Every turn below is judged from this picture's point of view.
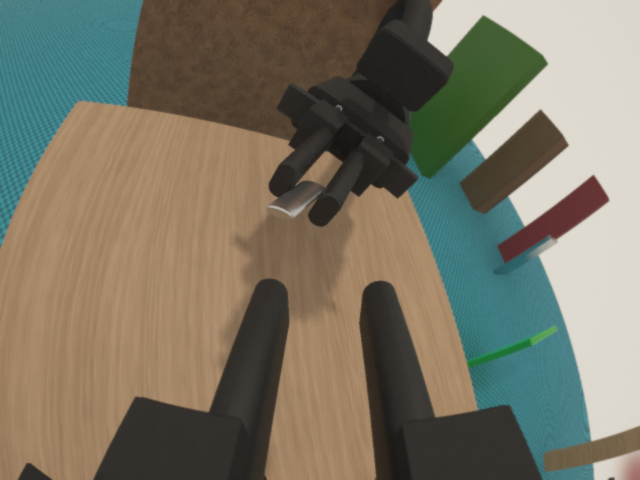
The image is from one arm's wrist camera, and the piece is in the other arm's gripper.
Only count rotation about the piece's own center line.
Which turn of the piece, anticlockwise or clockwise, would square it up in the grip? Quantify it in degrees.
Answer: clockwise, 29.6°
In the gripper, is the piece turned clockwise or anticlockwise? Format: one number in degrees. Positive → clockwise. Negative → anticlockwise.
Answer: -29.6
